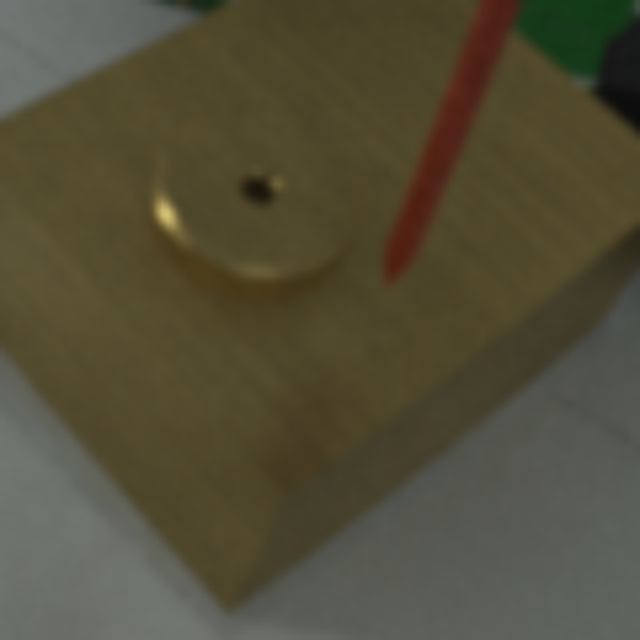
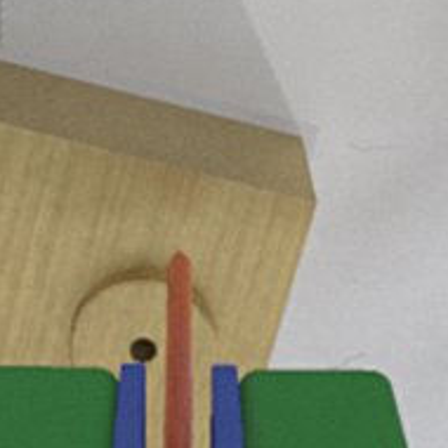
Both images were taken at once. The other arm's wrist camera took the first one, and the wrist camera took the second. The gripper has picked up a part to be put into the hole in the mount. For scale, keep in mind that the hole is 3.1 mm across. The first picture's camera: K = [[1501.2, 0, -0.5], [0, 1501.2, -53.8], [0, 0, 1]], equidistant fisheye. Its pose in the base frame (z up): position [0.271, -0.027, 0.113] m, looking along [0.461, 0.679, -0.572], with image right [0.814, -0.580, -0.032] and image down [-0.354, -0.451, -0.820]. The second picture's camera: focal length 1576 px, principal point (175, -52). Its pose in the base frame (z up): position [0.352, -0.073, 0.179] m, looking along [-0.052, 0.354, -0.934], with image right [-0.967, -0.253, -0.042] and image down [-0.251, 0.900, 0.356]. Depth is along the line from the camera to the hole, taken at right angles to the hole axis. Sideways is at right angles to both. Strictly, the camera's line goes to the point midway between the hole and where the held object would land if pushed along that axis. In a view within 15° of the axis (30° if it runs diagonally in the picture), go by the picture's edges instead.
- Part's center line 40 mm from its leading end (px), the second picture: (178, 443)
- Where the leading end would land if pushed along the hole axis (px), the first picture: (375, 310)
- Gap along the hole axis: 3.4 mm
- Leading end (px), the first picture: (386, 284)
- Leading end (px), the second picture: (179, 251)
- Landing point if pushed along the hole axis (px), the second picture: (179, 238)
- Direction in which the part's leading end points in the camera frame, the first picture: [-0.06, 0.74, 0.67]
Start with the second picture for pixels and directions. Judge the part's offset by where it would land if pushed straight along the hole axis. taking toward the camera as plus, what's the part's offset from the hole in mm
+13.6 mm
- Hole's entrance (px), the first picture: (259, 188)
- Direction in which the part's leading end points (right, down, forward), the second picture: [0.01, -0.22, 0.98]
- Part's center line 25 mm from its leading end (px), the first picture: (482, 49)
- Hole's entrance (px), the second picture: (142, 351)
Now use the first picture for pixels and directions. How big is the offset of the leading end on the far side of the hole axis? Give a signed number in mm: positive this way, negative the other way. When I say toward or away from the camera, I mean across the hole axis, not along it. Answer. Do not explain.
-7.7
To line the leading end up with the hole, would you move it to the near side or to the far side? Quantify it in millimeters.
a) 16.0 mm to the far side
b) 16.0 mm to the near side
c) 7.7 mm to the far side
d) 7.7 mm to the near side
c
